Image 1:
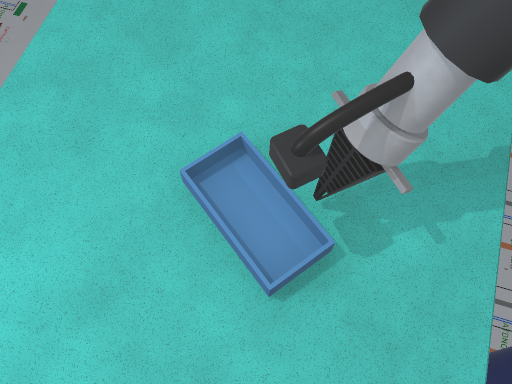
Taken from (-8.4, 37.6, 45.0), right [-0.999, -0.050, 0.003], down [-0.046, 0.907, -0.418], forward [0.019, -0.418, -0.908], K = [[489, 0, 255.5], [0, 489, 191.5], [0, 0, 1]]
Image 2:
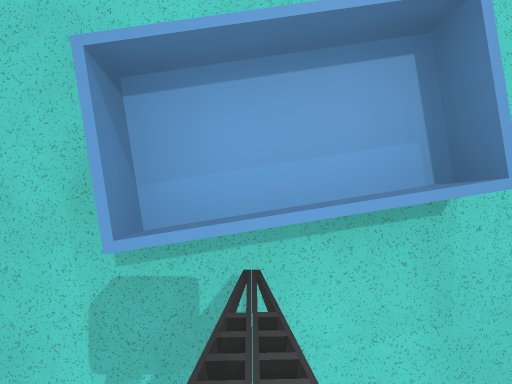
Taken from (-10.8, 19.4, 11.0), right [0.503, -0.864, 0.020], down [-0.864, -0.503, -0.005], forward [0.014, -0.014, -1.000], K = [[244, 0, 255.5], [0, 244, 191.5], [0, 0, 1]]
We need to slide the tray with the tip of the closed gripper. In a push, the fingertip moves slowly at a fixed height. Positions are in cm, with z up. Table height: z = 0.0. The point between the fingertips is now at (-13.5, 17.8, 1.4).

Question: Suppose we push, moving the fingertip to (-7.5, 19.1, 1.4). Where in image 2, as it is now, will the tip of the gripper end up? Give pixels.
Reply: (299, 126)

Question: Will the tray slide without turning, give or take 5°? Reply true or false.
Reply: true

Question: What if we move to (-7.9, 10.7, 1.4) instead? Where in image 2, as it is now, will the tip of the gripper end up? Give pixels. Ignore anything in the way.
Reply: (476, 242)

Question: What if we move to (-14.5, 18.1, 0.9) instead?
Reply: (233, 287)
